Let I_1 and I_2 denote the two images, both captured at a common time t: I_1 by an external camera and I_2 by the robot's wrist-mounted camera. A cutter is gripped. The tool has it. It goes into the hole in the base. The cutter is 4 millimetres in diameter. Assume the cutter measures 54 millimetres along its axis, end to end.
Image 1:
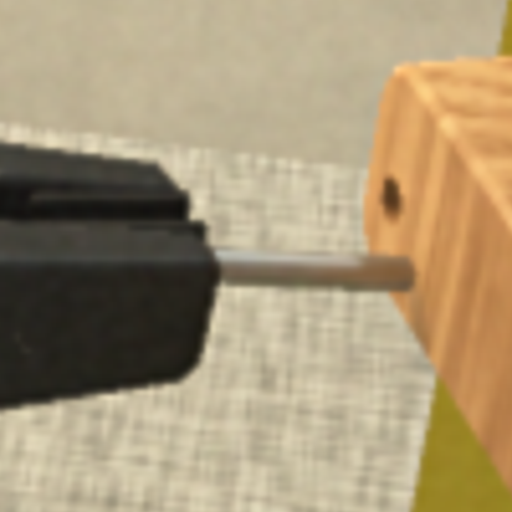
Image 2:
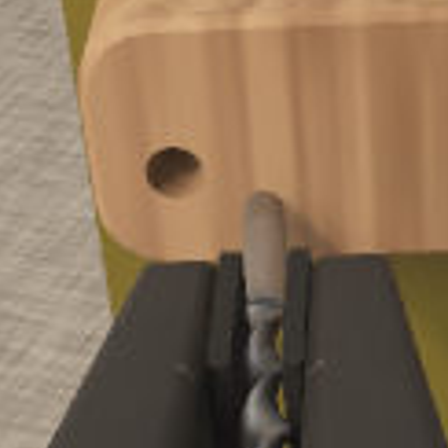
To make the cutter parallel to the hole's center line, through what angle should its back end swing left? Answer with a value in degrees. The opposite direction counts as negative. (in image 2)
1
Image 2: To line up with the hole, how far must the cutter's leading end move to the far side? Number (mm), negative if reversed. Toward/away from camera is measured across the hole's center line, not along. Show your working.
Image 2: leading end at (263, 209), hole at (174, 172)
Image 1: leading end at (408, 274), hole at (391, 201)
Let g be the gap along the axis, d the offset away from image 2's camera, and s the offset to the right in image 2
s ≈ 8.7 mm
In image 2 it looks 2.0 mm out along the axis: 0.51 g + 0.86 d - 0.04 s = 2.0
In image 1 it looks -1.2 mm out along the axis: 0.93 g + 0.26 d - 0.26 s = -1.2
Solving: g = 0.5 mm, d = 2.5 mm
Answer: -2.5
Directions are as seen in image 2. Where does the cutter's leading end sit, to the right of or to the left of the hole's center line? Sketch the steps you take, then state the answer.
Leading end at (263, 209), hole at (174, 172)
Gap along the axis ≈ 0.4 mm
Pushed straight in, it lands at (264, 206)
Its miss has a component of 92.3 px right
Scale that way ≈ 10.55 px/mm
Offset = 92.3 / 10.55 = 8.7 mm
Answer: right
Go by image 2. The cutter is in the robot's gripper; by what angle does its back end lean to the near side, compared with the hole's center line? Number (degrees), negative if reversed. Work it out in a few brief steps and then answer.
If it were straight, the cutter would be seen about 32° from end-on
It's seen about 21° from end-on
Its back end leans 32 - 21 = 11° to the near side, so its leading end points to the far side
Answer: 11
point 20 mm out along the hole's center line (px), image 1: (215, 214)
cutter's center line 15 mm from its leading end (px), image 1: (282, 268)
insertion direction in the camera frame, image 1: [0.97, -0.08, 0.21]
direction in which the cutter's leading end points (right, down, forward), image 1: [0.94, 0.03, 0.35]
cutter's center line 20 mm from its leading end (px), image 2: (264, 293)
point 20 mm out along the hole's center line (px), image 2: (156, 291)
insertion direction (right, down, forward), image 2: [-0.01, -0.61, 0.80]
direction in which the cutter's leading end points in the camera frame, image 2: [-0.06, -0.45, 0.89]
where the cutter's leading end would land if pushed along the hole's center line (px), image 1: (412, 274)
